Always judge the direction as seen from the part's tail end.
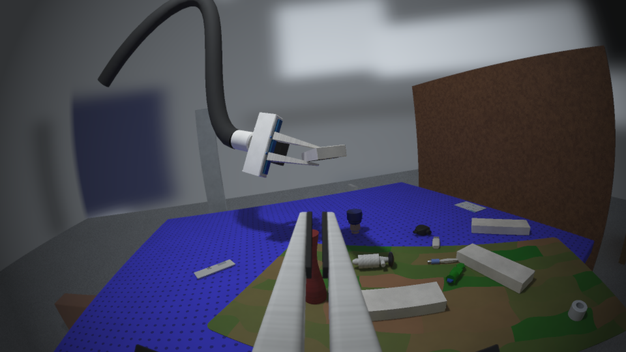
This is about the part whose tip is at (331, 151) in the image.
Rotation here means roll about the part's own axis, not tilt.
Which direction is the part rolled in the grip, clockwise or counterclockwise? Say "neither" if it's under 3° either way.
Clockwise
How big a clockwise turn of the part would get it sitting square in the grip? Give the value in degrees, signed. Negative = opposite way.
-23
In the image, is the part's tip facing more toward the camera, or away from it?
Toward
